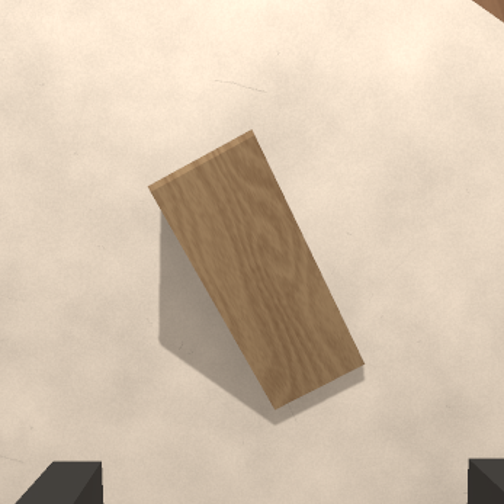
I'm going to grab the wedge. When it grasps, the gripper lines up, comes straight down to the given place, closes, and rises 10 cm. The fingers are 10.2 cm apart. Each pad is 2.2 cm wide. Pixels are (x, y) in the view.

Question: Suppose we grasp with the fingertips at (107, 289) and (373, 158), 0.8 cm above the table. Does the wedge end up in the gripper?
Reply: Yes
